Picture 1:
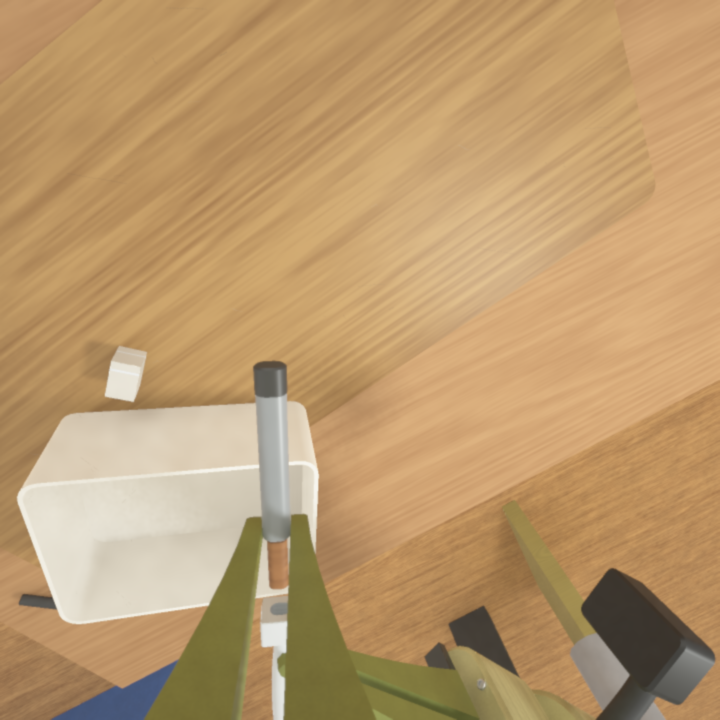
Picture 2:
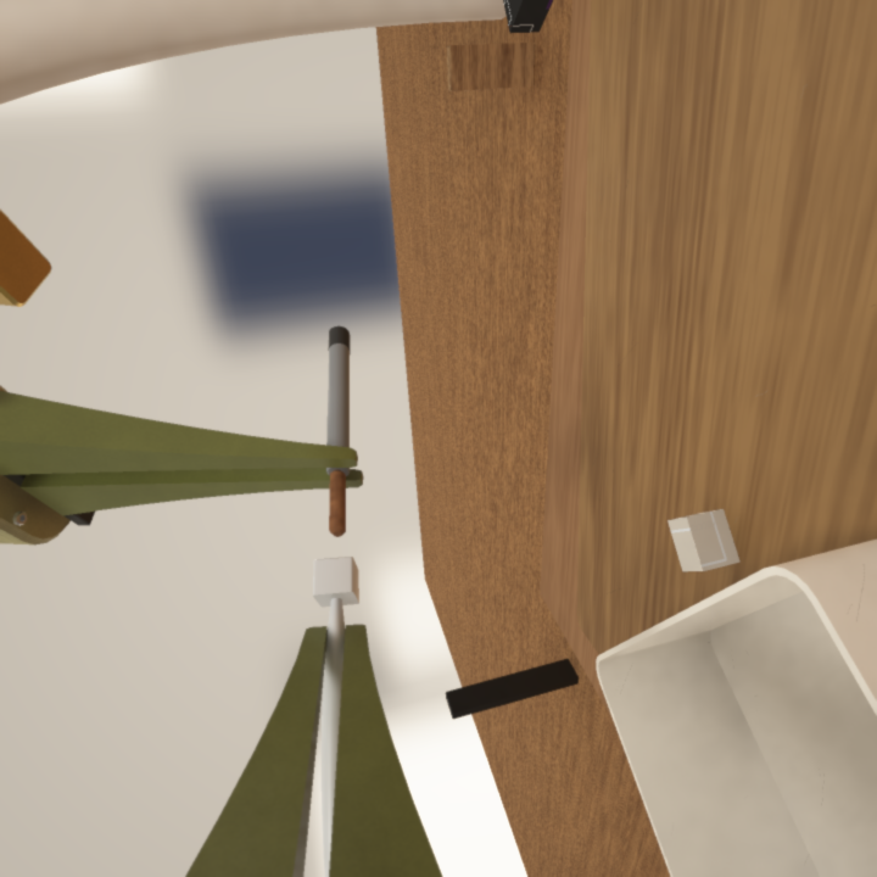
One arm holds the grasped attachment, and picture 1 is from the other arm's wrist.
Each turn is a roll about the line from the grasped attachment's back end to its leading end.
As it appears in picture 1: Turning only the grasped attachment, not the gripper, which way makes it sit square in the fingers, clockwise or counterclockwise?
counterclockwise

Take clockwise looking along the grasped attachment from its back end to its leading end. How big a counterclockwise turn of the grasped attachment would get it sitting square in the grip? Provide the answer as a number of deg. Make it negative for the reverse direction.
-7
